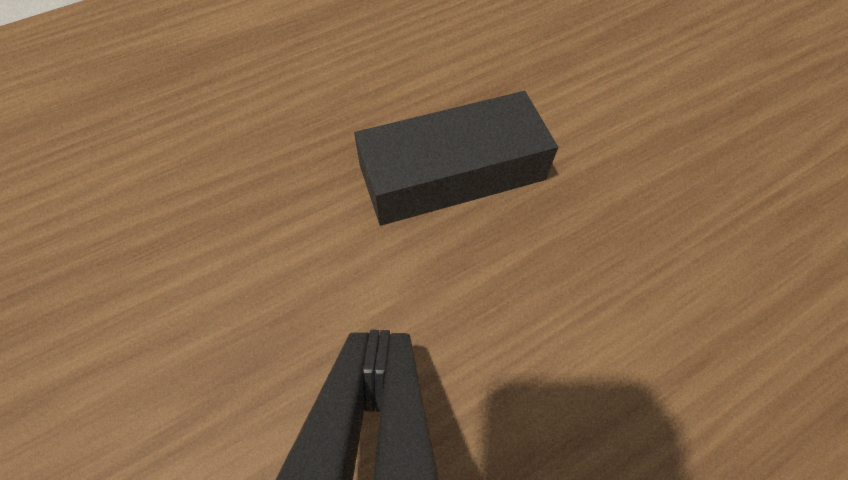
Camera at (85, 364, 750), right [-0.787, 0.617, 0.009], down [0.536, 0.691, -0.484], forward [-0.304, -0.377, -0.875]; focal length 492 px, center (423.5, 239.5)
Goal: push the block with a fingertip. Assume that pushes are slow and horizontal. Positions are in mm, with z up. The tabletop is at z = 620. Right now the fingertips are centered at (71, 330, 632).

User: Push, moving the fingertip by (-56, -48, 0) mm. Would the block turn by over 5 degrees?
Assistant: Yes.

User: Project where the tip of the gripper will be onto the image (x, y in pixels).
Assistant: (437, 124)

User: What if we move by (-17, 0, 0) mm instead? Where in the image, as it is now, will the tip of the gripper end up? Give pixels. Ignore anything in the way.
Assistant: (435, 307)

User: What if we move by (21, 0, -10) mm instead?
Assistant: (314, 411)

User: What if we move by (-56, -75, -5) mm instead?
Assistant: (387, 86)

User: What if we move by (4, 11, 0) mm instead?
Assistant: (392, 397)
